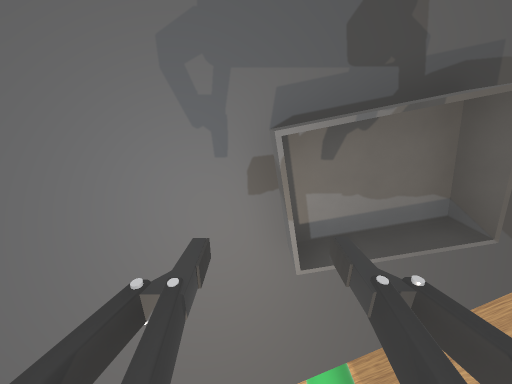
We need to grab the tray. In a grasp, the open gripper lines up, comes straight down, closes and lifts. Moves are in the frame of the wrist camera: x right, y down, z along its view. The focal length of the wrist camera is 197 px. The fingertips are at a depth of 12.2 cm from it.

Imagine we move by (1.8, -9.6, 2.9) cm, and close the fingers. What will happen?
A finger hits the tray on the way in.

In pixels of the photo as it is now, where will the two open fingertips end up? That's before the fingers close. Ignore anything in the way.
(242, 110) and (338, 110)

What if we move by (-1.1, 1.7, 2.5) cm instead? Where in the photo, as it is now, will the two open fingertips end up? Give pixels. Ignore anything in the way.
(203, 261) and (302, 260)

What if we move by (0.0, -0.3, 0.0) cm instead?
(210, 242) and (329, 241)
